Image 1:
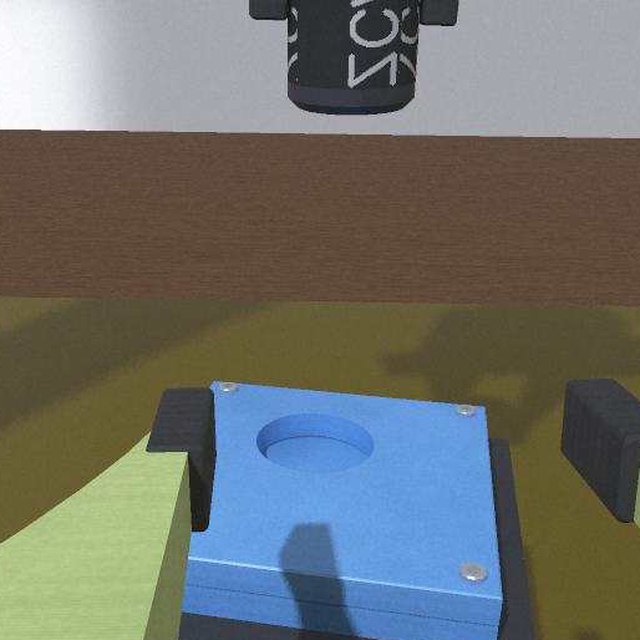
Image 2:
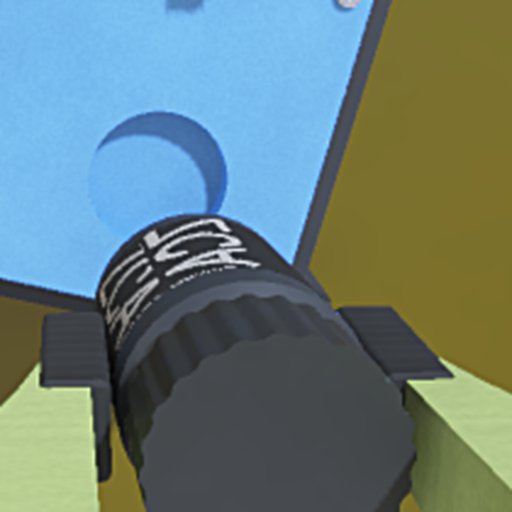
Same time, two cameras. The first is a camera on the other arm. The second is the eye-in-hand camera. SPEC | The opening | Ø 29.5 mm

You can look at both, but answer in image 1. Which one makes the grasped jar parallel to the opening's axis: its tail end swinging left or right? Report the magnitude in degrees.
1 deg right
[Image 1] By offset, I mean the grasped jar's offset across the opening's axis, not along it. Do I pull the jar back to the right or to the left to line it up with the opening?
left
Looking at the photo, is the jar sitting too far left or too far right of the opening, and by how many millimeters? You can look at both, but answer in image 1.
Too far right, 4.5 mm
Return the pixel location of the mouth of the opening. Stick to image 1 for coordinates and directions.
x=315, y=441
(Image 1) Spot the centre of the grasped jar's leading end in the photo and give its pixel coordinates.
x=350, y=105
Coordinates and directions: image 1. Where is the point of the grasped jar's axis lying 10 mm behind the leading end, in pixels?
x=351, y=56
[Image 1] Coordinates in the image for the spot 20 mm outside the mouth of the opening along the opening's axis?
x=318, y=369
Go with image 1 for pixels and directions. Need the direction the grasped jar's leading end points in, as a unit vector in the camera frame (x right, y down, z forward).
[0.01, 0.91, 0.42]
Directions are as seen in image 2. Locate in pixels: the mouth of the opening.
x=157, y=181
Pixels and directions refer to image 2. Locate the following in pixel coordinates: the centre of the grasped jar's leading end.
x=190, y=306
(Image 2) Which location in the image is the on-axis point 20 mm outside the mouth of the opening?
x=169, y=202
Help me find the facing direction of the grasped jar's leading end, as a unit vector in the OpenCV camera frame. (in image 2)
[-0.05, -0.27, 0.96]
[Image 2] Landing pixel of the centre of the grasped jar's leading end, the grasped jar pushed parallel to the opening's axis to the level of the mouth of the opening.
x=135, y=183
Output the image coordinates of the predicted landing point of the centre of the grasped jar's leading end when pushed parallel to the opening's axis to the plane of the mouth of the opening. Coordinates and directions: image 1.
x=333, y=440
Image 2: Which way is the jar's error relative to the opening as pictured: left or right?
Left
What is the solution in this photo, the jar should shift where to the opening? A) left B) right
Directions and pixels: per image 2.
B
